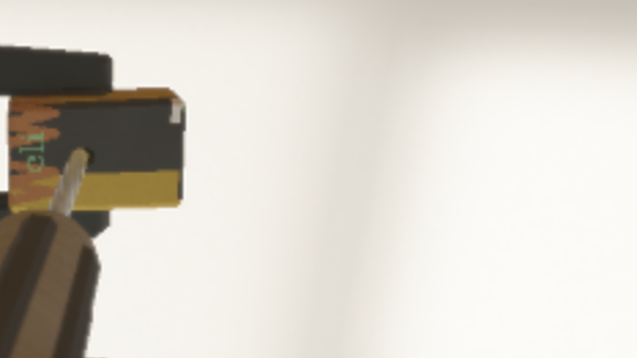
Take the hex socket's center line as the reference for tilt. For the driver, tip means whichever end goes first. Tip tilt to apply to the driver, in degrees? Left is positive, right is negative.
+7°
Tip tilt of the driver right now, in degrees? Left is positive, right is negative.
-7°
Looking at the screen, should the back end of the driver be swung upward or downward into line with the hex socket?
upward
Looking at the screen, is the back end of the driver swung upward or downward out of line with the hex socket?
downward
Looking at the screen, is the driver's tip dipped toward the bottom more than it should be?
No
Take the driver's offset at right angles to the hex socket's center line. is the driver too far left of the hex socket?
yes
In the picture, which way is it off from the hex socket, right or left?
left
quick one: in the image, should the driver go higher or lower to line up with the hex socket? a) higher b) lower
b
